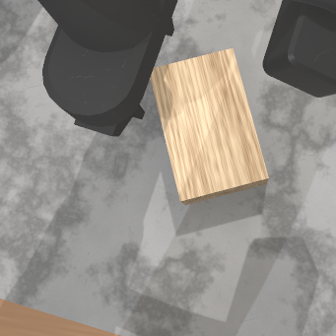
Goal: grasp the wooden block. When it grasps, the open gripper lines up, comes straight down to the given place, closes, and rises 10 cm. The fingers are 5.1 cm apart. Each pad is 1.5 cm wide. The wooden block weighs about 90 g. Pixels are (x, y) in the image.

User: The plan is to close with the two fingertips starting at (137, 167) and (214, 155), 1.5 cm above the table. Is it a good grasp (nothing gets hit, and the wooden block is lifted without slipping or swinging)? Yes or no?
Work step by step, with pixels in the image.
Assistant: Way in: a finger hits the wooden block at (212, 139).
Answer: No
